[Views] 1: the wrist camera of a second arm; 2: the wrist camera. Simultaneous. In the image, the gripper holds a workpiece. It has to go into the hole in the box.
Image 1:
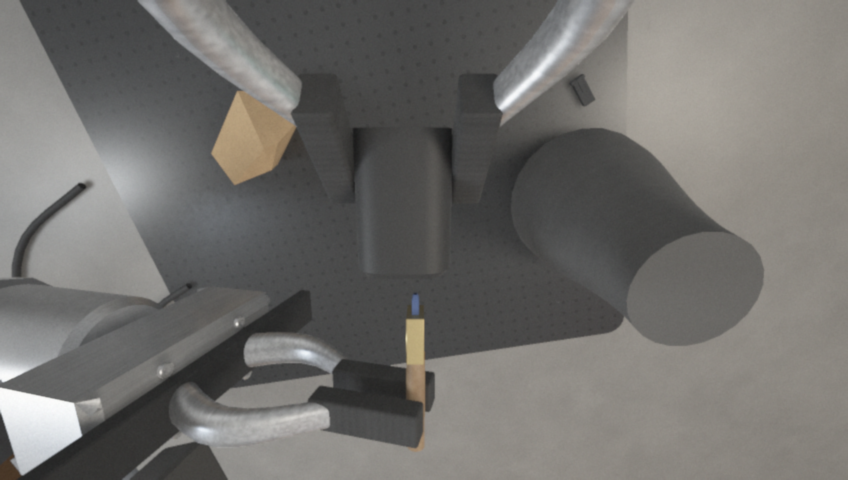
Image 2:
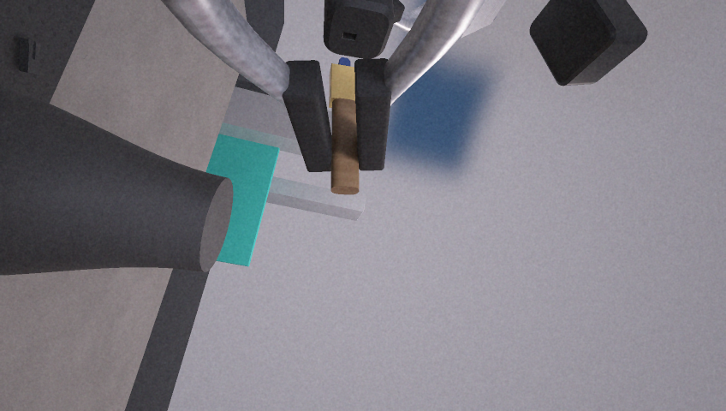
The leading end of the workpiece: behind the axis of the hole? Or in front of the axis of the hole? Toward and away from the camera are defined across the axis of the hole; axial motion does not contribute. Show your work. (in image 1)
Image 1: tip at (415, 293), hole at (410, 263)
Image 2: tip at (344, 58), hole at (349, 36)
Let g be the gap along the axis, d the offset away from image 1's camera, and s the offset to the right in image 1
s ≈ 1.3 mm
In image 1 it looks 8.9 mm out along the axis: 0.95 g - 0.3 d = 8.9
In image 2 it looks -1.8 mm across the axis (right is positive): -0.97 d - 0.24 s = -1.8
Solving: g = 9.9 mm, d = 1.5 mm
Final answer: Behind

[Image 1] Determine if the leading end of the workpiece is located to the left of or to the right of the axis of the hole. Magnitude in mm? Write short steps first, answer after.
Tip at (415, 293), hole at (410, 263)
Gap along the axis ≈ 9.8 mm
Pushed straight in, it lands at (415, 261)
Its miss has a component of 4.5 px to the right
Scale that way ≈ 3.51 px/mm
Offset = 4.5 / 3.51 = 1.3 mm
Final answer: Right, 1.3 mm

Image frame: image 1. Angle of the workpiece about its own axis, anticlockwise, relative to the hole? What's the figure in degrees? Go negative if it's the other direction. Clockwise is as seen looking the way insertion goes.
0
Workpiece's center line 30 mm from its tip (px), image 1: (415, 383)
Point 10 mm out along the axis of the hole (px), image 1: (411, 296)
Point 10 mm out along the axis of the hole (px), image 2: (349, 57)
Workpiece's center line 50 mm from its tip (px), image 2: (345, 185)
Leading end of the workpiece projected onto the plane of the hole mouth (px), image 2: (344, 38)
